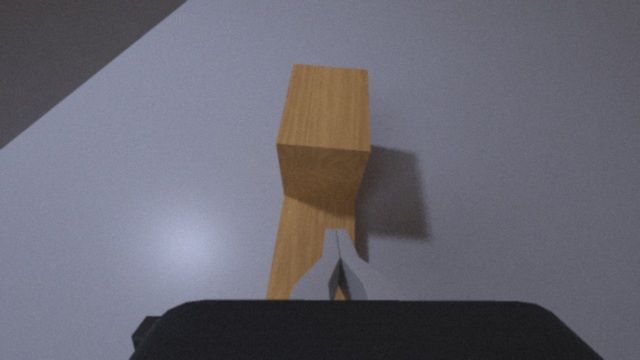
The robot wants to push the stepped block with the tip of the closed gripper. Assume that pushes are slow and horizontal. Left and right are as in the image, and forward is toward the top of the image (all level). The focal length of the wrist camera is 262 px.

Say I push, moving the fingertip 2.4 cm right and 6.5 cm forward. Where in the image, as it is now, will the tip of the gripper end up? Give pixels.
(376, 127)

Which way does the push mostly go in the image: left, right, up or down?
up

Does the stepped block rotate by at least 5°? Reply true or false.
true
